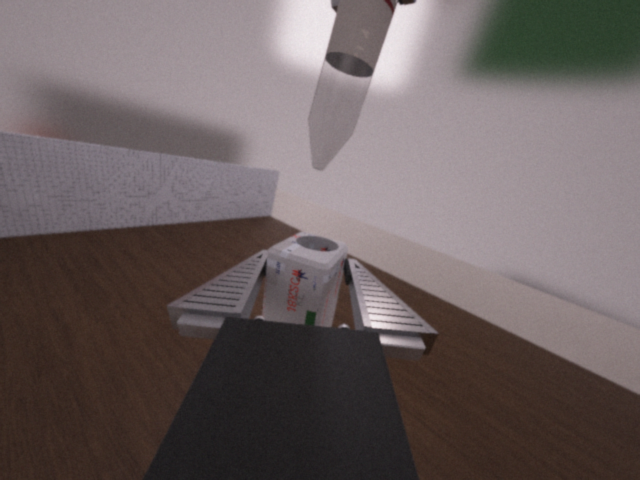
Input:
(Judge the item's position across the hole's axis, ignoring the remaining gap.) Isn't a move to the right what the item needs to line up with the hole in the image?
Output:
Yes
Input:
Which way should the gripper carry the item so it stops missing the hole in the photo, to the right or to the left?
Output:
It should carry it to the right.
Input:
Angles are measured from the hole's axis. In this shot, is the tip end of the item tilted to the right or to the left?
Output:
It's tilted to the left.
